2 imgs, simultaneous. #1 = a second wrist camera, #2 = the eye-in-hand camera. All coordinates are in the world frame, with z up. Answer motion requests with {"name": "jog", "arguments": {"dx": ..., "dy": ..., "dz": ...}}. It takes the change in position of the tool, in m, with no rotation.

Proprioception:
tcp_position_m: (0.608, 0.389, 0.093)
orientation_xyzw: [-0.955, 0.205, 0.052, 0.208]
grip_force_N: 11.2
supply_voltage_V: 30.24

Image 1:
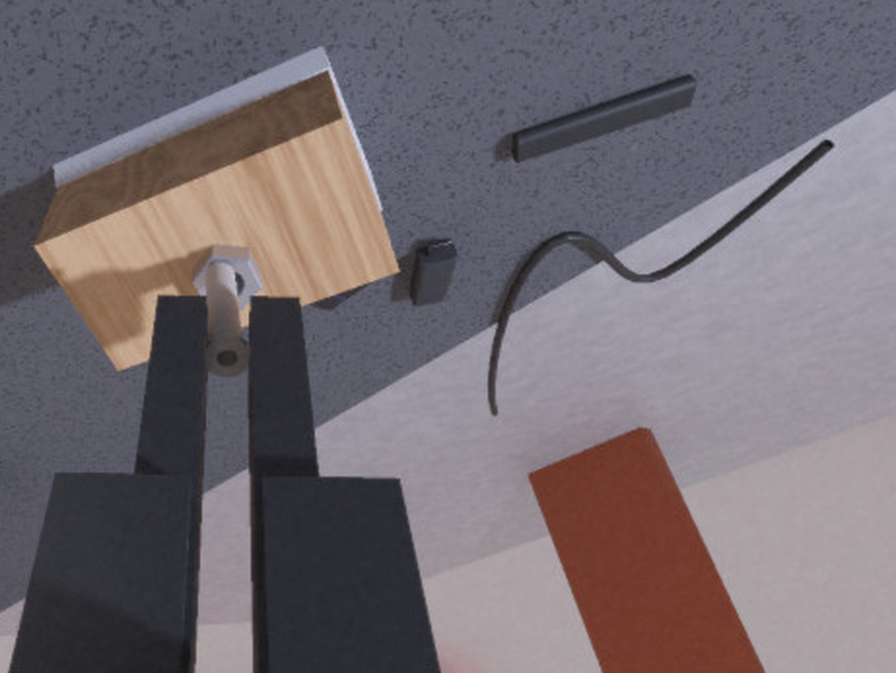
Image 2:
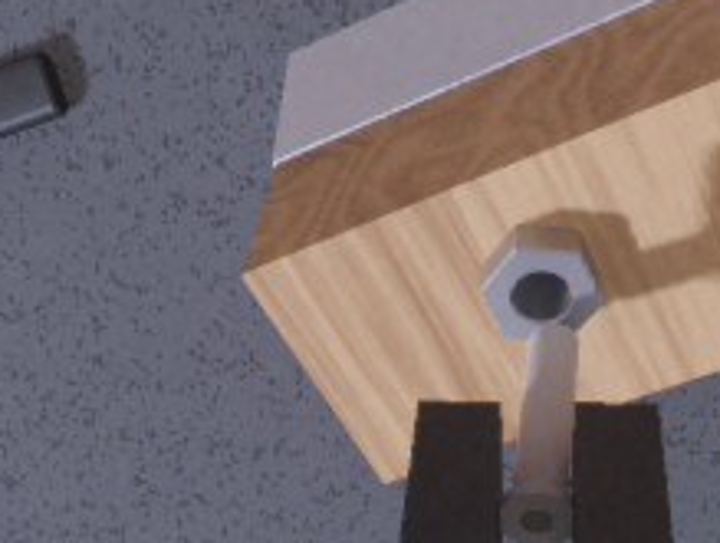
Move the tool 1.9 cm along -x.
{"name": "jog", "arguments": {"dx": -0.019, "dy": 0.000, "dz": 0.000}}
